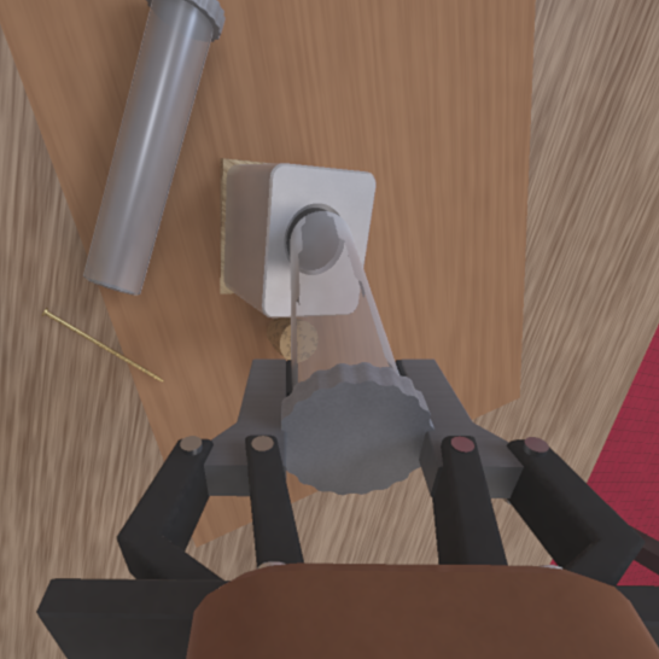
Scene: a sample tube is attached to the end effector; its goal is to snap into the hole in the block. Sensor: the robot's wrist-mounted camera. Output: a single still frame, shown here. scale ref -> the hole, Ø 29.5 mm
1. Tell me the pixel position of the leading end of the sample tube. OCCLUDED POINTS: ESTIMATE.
(320, 242)
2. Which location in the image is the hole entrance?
(315, 240)
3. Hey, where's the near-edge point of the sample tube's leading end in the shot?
(295, 232)
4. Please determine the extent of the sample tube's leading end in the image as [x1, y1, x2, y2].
[293, 213, 348, 268]
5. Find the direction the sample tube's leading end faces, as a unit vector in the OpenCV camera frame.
[0.02, -0.61, 0.80]
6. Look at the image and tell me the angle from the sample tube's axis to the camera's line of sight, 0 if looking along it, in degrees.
19 degrees
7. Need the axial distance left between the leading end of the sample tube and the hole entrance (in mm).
7.5 mm
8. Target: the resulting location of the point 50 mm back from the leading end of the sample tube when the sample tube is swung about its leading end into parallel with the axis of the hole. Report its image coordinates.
(383, 259)
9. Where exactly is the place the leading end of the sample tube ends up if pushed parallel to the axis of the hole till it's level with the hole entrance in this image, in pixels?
(313, 240)
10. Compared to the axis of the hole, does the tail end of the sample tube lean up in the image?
No
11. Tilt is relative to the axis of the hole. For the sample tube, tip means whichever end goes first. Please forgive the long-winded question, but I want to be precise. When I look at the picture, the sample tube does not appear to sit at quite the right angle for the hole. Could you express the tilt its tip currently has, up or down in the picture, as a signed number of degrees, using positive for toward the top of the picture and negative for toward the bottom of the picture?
+17°
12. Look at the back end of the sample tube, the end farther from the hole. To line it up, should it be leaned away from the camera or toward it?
Away
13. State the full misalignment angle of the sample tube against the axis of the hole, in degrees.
27 degrees
